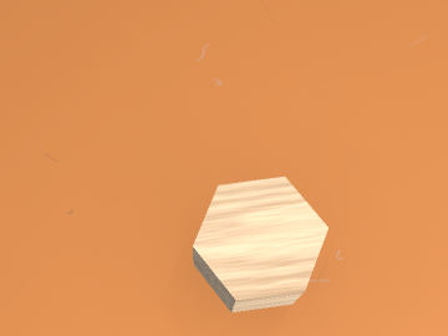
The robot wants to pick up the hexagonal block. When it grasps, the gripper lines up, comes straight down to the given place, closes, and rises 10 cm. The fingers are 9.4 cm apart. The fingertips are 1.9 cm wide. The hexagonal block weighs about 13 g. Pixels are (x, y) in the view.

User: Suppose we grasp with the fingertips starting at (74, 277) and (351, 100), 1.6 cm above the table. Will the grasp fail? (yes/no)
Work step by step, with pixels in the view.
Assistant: Way in: clear.
The fingers overlap it by 0.9 cm from their tips.
They meet a corner or a slope.
That's too steep for friction to hold.
Answer: yes
